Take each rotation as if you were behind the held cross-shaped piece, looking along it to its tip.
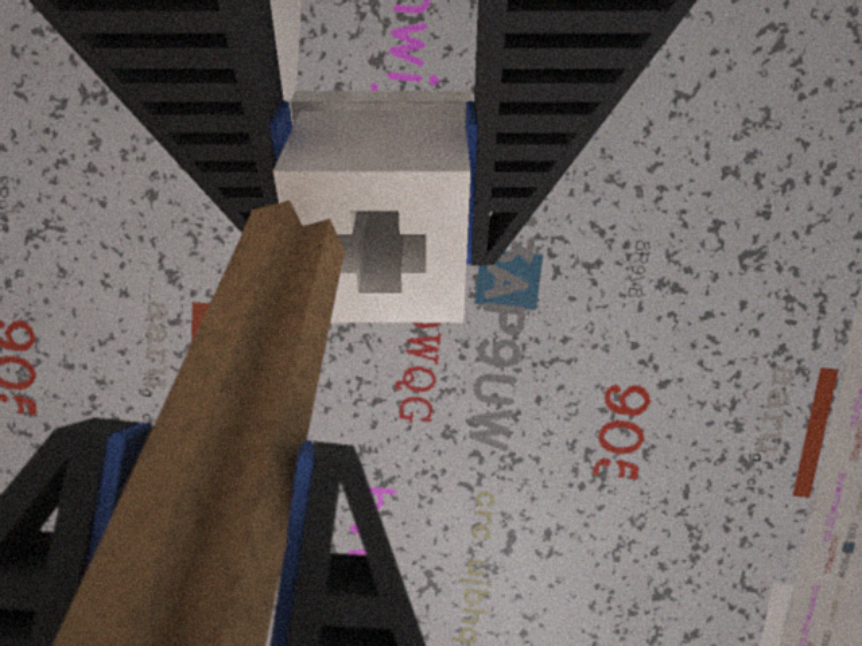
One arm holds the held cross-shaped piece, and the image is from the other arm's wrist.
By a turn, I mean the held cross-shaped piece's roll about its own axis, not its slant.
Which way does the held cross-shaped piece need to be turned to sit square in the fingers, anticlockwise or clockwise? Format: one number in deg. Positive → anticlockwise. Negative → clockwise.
-29

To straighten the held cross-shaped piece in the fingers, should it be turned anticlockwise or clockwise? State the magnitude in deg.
29° clockwise
